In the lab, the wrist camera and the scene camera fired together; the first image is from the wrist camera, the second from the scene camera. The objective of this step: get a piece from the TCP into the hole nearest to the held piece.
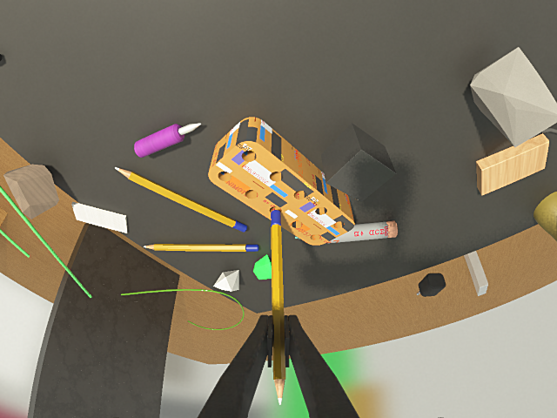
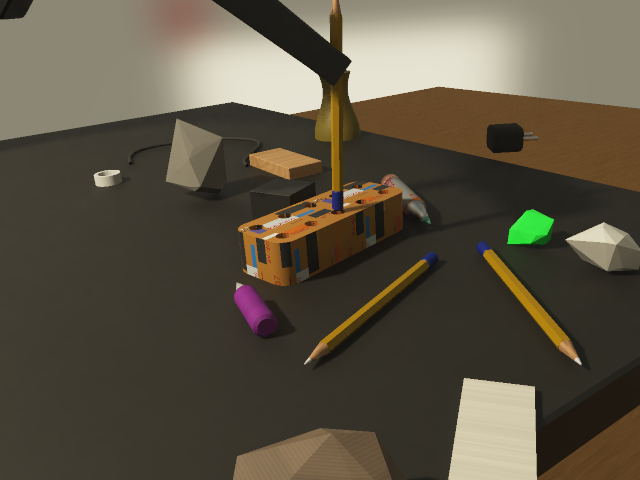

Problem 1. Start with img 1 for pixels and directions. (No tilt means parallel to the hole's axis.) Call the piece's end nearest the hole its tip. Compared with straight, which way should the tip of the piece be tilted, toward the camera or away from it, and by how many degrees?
Away from the camera, 3°

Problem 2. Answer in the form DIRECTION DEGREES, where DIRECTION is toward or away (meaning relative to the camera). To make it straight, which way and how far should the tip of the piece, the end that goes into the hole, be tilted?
away 3

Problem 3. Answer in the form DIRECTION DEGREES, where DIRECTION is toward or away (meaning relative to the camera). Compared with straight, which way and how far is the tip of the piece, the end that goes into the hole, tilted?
toward 3
